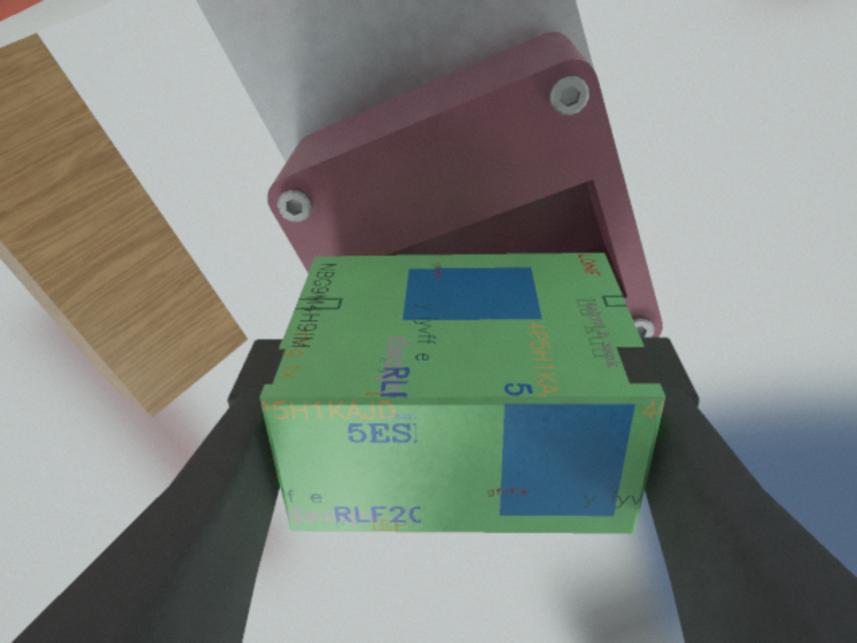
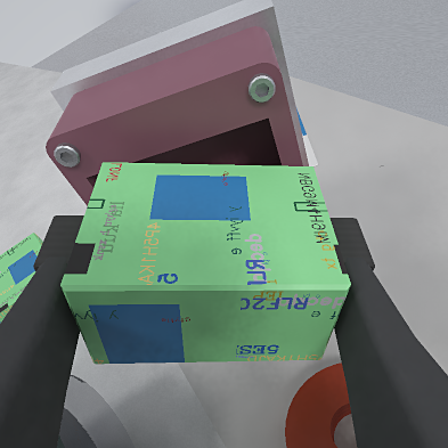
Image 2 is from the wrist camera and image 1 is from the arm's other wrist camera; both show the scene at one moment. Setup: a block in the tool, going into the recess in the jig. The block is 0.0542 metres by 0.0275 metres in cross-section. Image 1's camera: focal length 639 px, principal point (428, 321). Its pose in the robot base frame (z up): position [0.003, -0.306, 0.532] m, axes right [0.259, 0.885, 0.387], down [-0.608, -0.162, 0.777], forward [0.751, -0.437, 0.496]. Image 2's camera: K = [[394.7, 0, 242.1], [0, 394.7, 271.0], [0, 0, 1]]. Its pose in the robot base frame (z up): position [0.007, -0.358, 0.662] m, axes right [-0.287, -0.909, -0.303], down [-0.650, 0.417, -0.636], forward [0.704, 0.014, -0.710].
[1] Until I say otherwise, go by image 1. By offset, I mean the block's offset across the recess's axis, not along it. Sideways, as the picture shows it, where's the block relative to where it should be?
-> Too far left
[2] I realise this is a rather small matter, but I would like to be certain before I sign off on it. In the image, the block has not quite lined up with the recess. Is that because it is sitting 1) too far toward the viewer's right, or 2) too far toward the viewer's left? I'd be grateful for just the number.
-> 2
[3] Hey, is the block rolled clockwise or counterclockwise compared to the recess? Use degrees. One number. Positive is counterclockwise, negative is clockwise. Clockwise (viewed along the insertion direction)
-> -21
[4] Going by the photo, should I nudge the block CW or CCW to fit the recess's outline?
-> Nudge it 21° CCW.
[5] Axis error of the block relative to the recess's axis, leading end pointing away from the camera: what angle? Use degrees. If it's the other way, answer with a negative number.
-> 0
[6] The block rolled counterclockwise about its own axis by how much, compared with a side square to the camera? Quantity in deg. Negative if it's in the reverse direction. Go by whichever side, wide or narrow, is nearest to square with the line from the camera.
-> 0
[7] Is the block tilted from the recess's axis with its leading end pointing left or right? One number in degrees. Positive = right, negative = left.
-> 0
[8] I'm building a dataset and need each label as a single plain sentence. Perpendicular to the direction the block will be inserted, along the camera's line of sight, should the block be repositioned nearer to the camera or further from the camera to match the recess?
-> It should be repositioned nearer to the camera.
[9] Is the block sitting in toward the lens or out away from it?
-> out
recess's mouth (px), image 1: (483, 285)
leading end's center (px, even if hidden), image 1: (458, 314)
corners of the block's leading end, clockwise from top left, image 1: (320, 258), (598, 254), (584, 365), (335, 366)
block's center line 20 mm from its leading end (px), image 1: (459, 376)
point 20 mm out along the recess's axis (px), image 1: (487, 339)
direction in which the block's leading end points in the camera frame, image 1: [0.03, -0.55, 0.83]
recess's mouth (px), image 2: (193, 189)
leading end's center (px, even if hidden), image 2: (210, 205)
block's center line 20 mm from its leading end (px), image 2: (210, 254)
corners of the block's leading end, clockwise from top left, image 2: (106, 163), (309, 167), (294, 239), (123, 238)
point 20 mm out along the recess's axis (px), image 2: (190, 233)
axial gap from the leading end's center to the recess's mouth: 9 mm
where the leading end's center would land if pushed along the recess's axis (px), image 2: (210, 186)
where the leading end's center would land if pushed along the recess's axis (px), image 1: (458, 290)
